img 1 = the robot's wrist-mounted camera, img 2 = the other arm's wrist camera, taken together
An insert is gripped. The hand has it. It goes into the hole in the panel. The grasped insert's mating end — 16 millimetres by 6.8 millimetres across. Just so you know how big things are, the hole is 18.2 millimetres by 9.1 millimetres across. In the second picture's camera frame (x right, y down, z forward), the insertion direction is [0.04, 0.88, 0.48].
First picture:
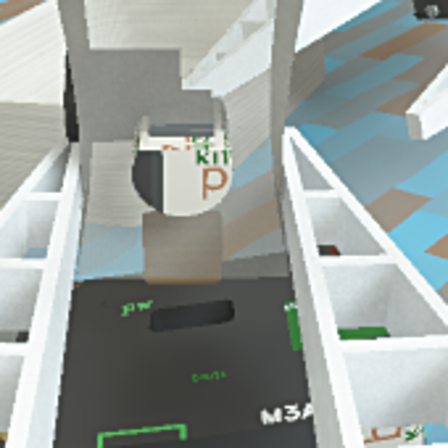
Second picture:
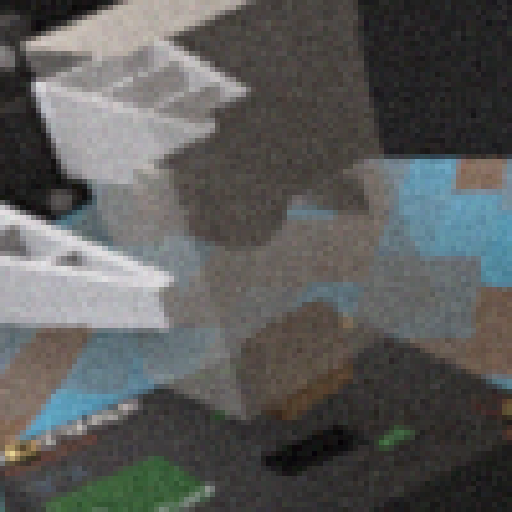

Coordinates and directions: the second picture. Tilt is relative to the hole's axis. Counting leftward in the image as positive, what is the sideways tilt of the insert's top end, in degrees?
11°
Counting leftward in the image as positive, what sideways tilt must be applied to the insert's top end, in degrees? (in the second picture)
-11°
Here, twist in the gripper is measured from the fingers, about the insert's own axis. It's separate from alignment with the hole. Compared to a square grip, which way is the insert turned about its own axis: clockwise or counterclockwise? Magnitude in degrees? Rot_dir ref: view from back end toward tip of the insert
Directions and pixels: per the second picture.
0°
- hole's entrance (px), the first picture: [191, 315]
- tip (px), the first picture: [182, 274]
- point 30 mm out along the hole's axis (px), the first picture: [167, 192]
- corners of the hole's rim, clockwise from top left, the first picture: [150, 309], [233, 298], [234, 321], [149, 333]
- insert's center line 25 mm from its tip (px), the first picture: [181, 172]
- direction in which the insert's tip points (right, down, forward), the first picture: [0.00, 0.91, 0.42]
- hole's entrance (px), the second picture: [314, 450]
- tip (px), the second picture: [309, 395]
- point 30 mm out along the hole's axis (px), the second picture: [300, 289]
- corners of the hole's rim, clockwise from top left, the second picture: [255, 460], [339, 422], [371, 440], [287, 479]
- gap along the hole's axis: 10.7 mm
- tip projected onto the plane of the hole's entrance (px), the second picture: [314, 450]
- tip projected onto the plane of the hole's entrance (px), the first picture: [191, 315]
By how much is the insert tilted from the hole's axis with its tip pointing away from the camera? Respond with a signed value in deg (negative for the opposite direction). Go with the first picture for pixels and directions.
+8
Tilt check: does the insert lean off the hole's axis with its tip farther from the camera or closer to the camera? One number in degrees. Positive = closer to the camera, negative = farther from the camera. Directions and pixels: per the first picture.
-8
